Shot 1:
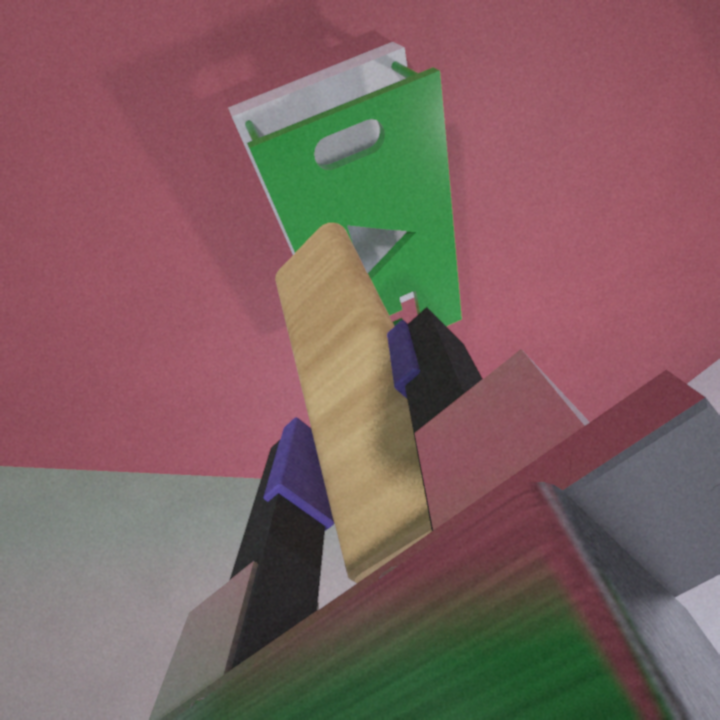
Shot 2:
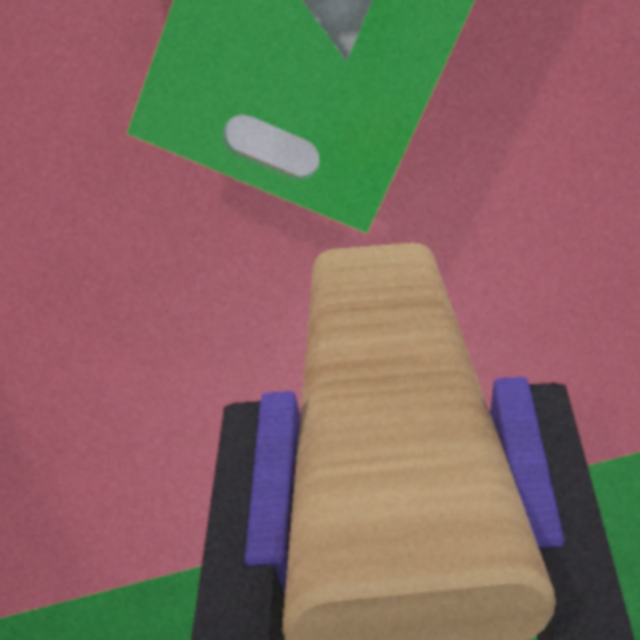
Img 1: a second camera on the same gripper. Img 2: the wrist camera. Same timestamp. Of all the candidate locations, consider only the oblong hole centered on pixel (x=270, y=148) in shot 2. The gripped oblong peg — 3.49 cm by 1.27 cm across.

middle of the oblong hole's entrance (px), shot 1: (350, 145)
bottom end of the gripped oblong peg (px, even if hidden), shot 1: (310, 257)
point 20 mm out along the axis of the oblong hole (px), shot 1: (362, 159)
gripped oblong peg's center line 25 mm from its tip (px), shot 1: (324, 295)
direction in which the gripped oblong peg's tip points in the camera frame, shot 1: [-0.27, -0.68, 0.68]
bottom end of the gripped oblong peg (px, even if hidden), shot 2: (373, 265)
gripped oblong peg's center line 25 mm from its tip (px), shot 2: (379, 304)
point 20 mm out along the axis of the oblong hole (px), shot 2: (263, 159)
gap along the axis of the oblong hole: 79 mm
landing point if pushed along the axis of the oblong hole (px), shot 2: (373, 192)
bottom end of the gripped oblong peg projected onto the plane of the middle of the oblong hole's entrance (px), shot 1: (271, 177)
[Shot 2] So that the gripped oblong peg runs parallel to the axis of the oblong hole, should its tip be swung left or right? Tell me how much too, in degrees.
right, 3 deg
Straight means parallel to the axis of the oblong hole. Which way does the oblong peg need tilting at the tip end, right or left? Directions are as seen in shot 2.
Right
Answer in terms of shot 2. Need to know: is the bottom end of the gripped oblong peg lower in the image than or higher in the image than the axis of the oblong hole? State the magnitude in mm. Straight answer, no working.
lower, 18 mm
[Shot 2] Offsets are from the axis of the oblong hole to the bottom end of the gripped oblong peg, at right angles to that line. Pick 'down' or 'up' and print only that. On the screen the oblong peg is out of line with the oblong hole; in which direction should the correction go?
up
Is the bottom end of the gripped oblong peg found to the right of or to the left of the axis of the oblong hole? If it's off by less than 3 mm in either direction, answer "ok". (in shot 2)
right
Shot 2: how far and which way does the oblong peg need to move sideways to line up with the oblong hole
40 mm left
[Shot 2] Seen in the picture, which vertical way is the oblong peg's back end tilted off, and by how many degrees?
Down, 2°
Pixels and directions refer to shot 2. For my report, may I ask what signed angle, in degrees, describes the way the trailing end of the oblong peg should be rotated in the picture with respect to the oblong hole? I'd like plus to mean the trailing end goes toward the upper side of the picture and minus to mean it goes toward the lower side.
+2°
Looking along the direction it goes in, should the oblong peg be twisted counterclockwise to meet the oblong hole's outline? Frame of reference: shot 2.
No.
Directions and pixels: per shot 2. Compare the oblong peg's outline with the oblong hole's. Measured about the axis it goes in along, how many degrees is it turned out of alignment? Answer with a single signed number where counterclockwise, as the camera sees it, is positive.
+27 degrees
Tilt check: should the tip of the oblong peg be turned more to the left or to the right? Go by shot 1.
left
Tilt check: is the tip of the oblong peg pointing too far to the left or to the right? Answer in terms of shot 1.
right
